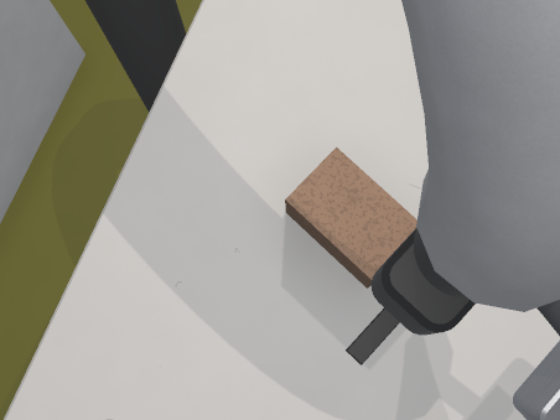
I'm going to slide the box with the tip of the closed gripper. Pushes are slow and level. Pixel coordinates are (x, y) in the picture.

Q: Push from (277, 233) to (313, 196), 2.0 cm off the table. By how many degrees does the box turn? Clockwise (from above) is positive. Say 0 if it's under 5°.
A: 26
